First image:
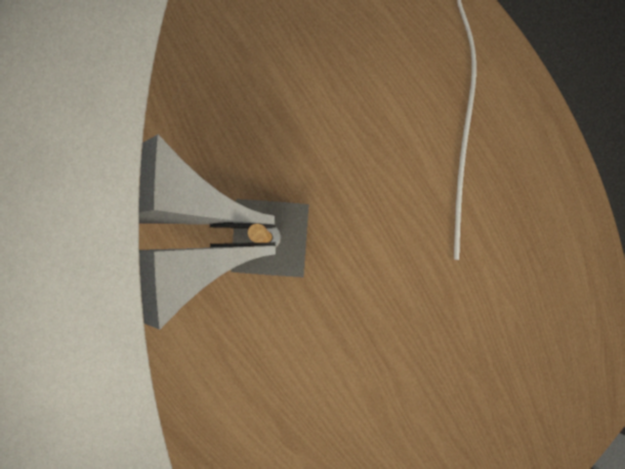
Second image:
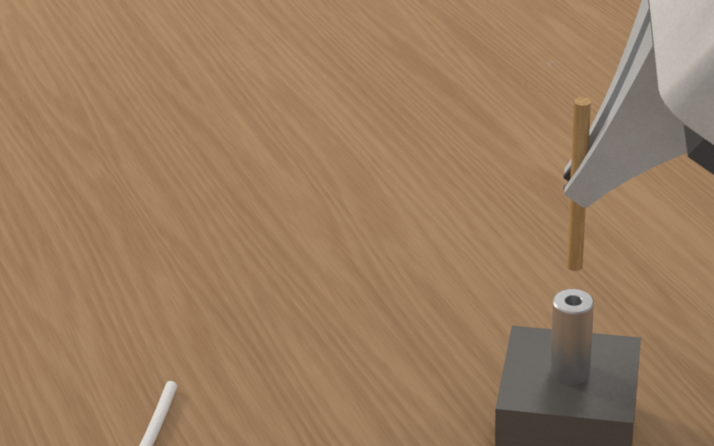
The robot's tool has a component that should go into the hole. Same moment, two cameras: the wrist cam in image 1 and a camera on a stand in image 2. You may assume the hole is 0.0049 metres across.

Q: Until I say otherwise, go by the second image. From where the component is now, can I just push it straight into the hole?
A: Yes. It's lined up and straight, so guide it straight in.
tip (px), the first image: (266,236)
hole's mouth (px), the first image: (267,237)
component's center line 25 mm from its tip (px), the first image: (263,235)
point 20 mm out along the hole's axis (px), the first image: (265,236)
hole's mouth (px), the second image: (573,300)
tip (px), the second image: (574,266)
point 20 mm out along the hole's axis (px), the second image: (576,242)
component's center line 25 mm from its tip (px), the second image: (578,191)
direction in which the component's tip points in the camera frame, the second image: [0.04, 0.83, 0.56]
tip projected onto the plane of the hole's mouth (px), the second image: (573,300)
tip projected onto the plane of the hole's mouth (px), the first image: (267,237)
